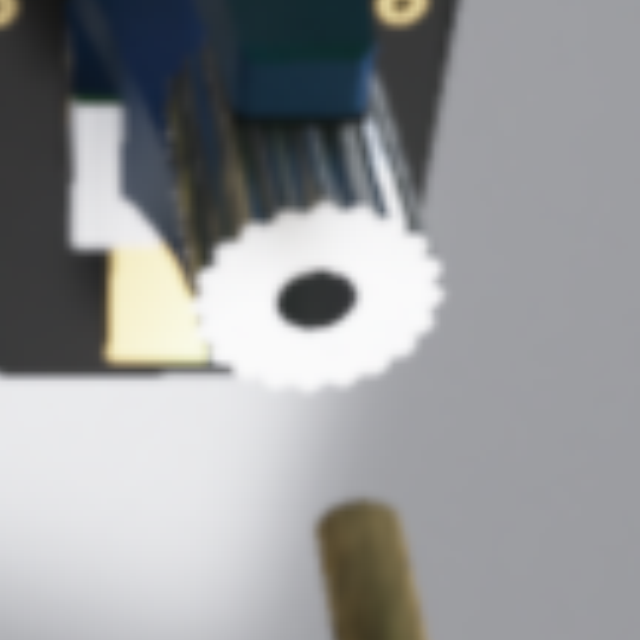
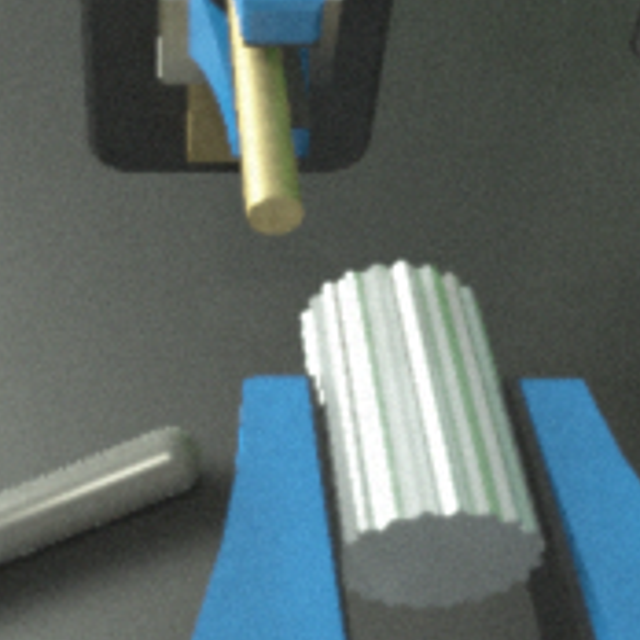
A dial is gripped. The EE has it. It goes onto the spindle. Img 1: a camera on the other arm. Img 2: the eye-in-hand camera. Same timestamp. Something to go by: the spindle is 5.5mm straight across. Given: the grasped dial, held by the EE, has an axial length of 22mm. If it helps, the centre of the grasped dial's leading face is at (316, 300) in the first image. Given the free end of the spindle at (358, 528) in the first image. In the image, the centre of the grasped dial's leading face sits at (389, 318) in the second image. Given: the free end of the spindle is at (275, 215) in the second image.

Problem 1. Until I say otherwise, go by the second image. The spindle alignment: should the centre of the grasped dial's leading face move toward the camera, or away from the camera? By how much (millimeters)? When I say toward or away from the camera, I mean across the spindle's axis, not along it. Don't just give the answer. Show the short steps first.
The second image: leading end at (389, 318), spindle at (275, 215)
The first image: leading end at (316, 300), spindle at (358, 528)
Let g be the gap along the axis, d the offset away from the second image's camera, and s the offset to the right in the second image
s ≈ 9.1 mm
In the second image it looks 10.1 mm out along the axis: 0.74 g + 0.67 d - 0.04 s = 10.1
In the first image it looks 0.2 mm across the axis (right is positive): -0.9 d + 0.43 s = 0.2
Solving: g = 10.4 mm, d = 4.1 mm
Answer: Toward, 4.1 mm
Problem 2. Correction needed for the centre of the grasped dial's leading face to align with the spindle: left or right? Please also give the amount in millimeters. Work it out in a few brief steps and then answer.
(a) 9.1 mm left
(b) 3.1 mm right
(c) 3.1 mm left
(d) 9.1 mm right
Leading end at (389, 318), spindle at (275, 215)
Gap along the axis ≈ 10.4 mm
Pushed straight on, it lands at (371, 230)
Its miss has a component of 92.7 px right
Scale that way ≈ 10.23 px/mm
Offset = 92.7 / 10.23 = 9.1 mm
Answer: a
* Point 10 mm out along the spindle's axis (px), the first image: (334, 412)
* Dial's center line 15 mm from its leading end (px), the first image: (282, 158)
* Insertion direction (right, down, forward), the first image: [0.00, 0.61, -0.80]
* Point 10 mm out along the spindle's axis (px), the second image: (284, 298)
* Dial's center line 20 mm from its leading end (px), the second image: (433, 539)
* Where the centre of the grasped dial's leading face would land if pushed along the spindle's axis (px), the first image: (340, 420)
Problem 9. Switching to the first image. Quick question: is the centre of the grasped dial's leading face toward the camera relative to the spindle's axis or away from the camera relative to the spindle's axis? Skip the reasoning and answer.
Toward
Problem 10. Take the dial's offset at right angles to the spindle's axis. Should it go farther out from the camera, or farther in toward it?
Farther out from the camera, 9.9 mm.
